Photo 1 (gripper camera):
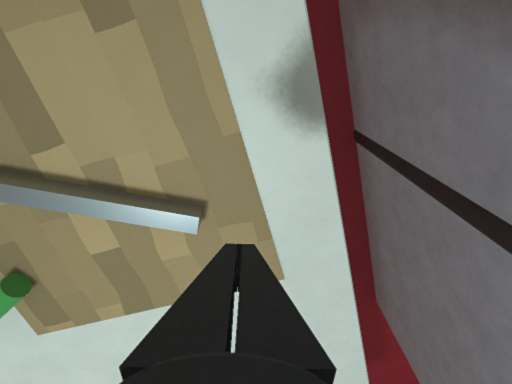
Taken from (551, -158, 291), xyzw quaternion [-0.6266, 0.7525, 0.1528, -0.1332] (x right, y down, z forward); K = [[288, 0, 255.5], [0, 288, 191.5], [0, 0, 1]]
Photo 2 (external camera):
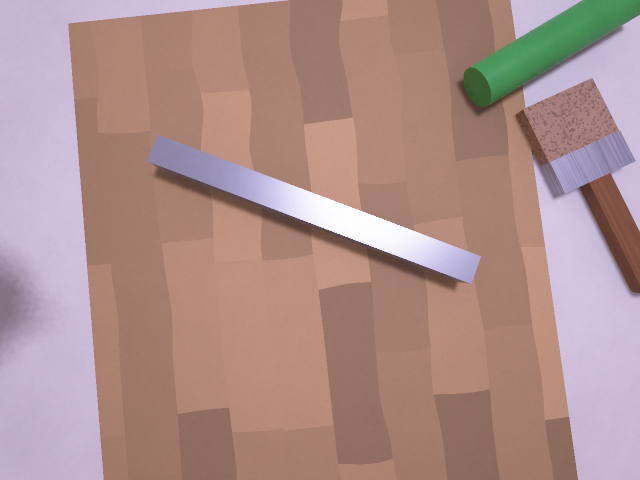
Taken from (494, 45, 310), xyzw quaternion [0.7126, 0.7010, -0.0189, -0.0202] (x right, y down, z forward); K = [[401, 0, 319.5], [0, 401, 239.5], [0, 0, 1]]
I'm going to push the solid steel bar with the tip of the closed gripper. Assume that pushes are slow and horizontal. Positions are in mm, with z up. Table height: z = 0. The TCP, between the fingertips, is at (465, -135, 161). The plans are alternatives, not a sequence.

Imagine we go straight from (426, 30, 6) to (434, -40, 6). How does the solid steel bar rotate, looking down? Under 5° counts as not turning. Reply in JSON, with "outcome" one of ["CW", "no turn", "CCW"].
{"outcome": "CCW"}

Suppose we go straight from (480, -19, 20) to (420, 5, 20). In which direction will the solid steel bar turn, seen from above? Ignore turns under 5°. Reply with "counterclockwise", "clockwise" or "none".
clockwise

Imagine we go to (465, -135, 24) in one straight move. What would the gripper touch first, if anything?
Nothing

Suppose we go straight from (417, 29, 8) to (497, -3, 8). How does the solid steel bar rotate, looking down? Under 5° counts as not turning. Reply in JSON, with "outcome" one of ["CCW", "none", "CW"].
{"outcome": "CCW"}

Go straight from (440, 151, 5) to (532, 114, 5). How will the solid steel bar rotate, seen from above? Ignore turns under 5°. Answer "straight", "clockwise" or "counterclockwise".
clockwise

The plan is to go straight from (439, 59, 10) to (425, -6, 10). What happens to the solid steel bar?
It slides along with almost no turn.

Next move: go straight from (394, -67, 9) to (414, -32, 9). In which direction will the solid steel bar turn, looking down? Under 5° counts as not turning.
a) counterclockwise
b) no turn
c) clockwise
b

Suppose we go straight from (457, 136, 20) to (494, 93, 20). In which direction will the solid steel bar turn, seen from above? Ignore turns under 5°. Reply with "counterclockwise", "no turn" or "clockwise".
clockwise

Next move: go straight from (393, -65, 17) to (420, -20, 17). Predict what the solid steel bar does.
It slides along with almost no turn.

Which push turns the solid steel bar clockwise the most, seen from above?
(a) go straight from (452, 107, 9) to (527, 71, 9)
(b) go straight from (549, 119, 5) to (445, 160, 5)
(a)

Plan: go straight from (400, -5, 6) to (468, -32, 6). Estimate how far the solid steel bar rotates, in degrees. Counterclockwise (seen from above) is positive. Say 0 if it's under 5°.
23

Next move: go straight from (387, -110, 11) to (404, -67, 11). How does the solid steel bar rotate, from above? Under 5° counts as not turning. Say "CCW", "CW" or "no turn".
no turn
